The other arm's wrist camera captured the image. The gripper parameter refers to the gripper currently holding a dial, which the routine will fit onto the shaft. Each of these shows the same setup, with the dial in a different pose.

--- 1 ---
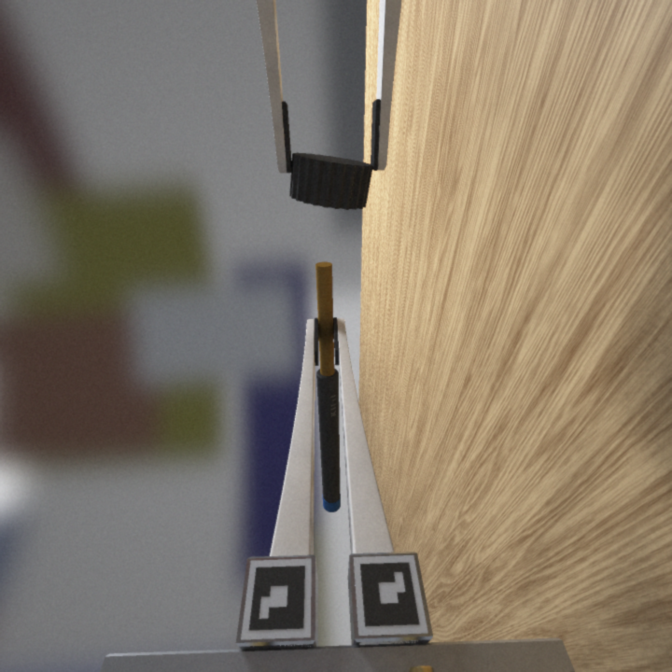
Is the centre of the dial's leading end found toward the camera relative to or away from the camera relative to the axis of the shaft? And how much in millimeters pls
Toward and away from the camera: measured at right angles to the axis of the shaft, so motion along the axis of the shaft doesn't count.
10 mm away
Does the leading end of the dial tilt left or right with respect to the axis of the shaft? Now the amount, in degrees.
9 degrees left
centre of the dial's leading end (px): (328, 200)
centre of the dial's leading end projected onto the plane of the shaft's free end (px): (329, 257)

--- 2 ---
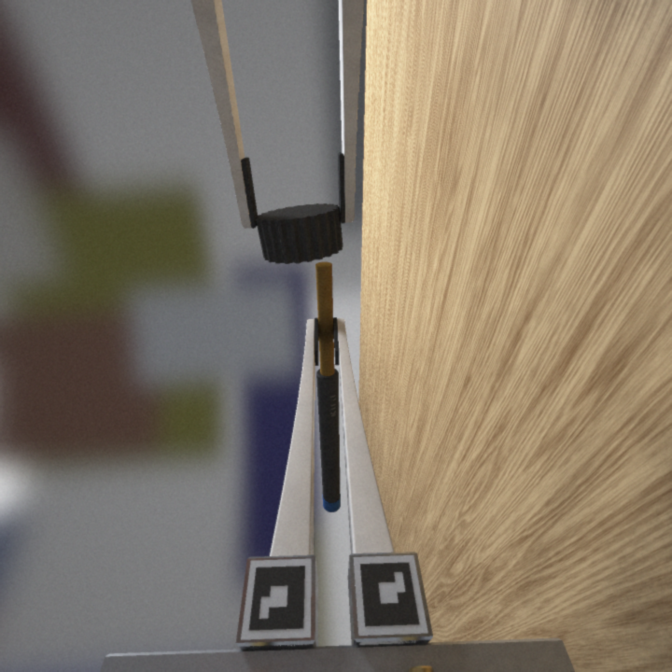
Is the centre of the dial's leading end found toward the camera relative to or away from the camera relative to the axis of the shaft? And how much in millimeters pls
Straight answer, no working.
6 mm toward
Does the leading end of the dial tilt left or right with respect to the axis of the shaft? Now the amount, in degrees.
5 degrees right
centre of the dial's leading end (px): (303, 251)
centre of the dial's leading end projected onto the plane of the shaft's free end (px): (304, 269)

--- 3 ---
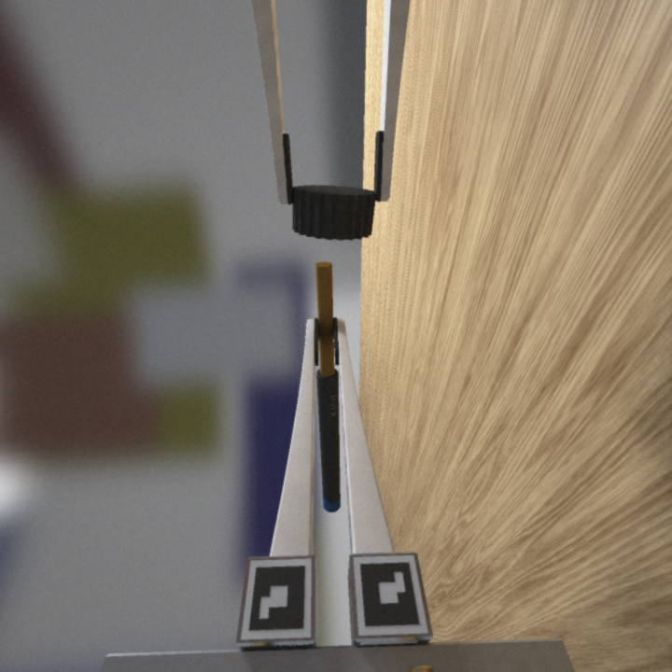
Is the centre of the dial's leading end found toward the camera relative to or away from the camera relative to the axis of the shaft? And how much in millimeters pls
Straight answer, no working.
1 mm toward
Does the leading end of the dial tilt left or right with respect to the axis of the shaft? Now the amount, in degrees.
5 degrees left
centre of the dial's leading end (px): (332, 230)
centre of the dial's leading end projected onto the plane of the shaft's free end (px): (333, 264)

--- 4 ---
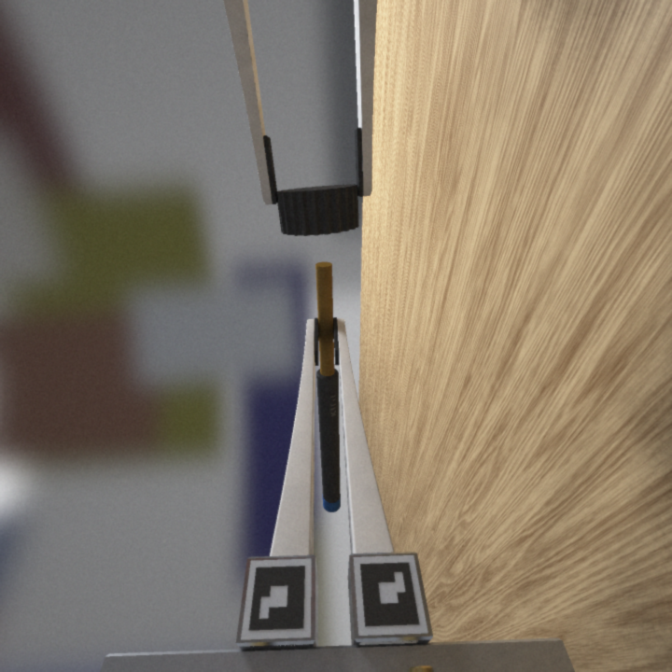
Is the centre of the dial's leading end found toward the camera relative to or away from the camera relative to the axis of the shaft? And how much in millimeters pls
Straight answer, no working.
3 mm away
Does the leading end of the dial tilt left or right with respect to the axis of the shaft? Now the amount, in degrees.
3 degrees right
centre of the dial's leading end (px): (320, 228)
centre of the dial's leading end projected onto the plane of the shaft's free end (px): (321, 262)

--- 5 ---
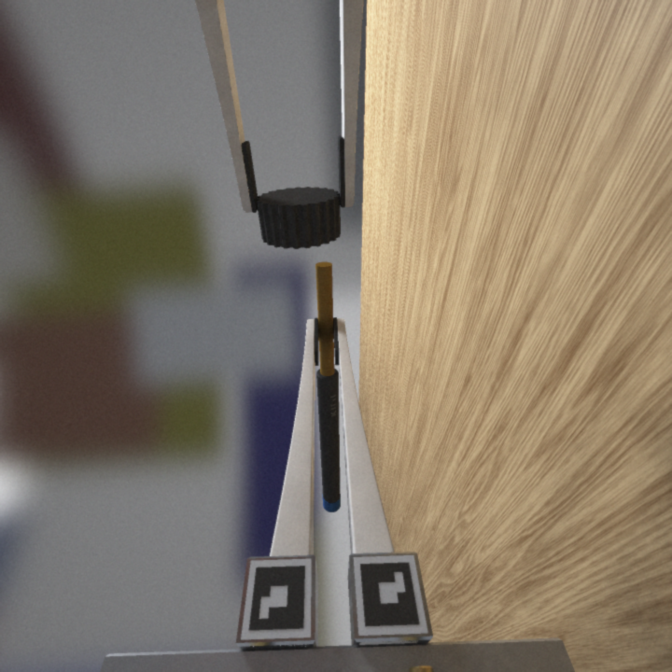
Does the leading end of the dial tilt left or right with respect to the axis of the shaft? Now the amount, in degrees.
1 degree right
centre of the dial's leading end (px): (301, 235)
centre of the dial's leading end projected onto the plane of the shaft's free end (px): (303, 265)

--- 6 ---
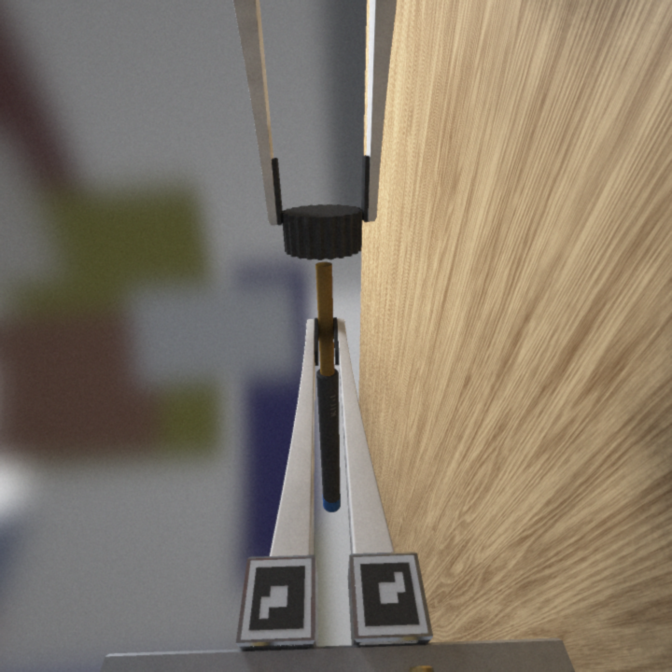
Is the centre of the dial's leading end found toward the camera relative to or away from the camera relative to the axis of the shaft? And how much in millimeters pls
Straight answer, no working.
0 mm
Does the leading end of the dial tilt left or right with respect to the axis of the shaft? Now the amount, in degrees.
0 degrees
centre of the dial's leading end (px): (323, 249)
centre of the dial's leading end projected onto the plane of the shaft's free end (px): (323, 264)

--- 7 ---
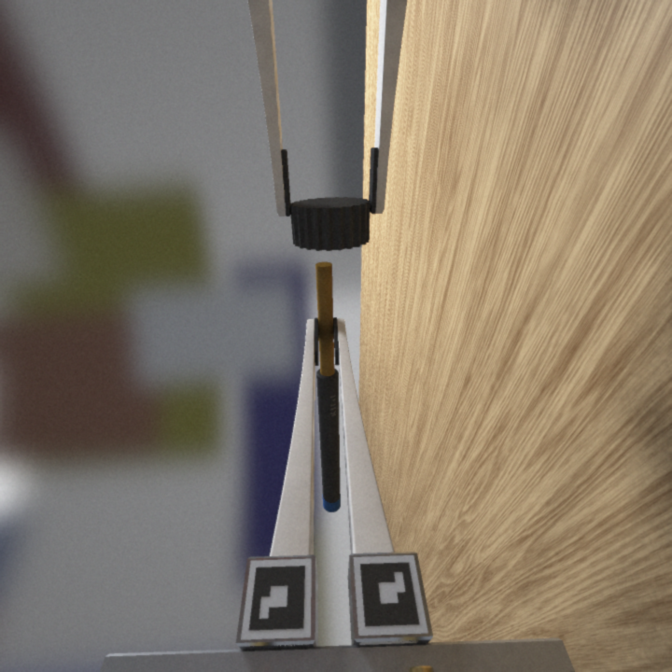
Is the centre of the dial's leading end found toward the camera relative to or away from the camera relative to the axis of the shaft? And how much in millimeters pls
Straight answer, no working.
3 mm away
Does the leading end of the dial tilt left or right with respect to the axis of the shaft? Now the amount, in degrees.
1 degree right
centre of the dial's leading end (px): (331, 241)
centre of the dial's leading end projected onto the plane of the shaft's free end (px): (331, 262)

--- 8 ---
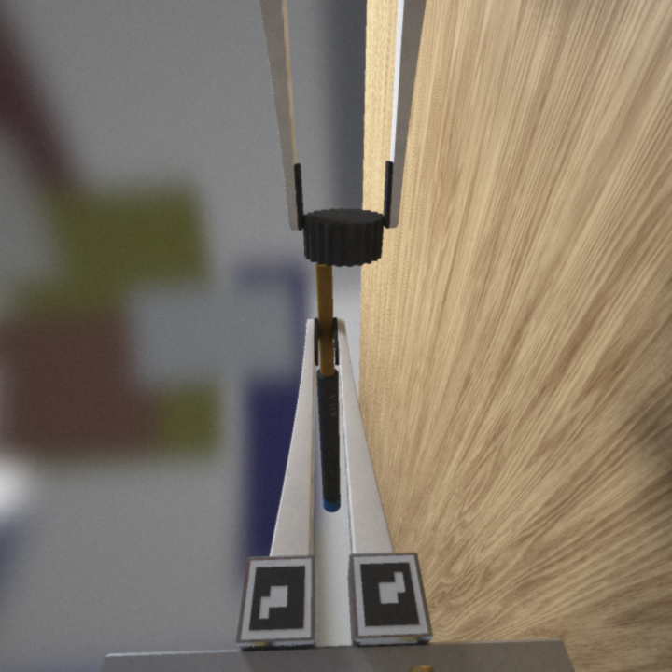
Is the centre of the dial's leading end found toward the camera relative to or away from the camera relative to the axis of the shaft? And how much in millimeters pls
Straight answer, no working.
2 mm toward
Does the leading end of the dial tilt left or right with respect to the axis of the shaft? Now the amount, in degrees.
1 degree left
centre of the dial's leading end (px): (342, 254)
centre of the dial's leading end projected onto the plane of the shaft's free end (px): (343, 264)
